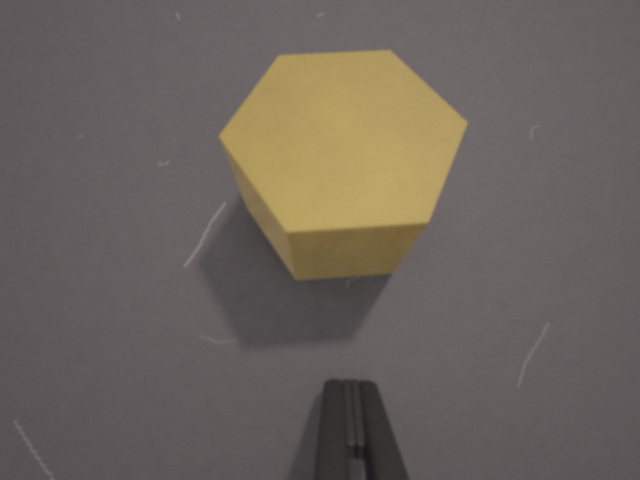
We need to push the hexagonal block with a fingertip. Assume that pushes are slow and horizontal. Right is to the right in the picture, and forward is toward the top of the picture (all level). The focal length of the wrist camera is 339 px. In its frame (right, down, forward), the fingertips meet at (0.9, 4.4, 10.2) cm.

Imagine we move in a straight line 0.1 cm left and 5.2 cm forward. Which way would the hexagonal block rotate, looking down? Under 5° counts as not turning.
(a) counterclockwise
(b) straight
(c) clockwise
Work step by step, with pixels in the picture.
The push goes from (349, 385) to (342, 228).
In the picture, it goes mostly up.
The center of mass is at (340, 172). Projected to the push's height, it's at (337, 197).
The push's line passes through the center of mass.
Pushing up, through the center of mass, slides it with almost no turn.
Answer: b

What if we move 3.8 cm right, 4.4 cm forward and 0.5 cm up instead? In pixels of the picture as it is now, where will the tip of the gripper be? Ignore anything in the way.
(460, 242)
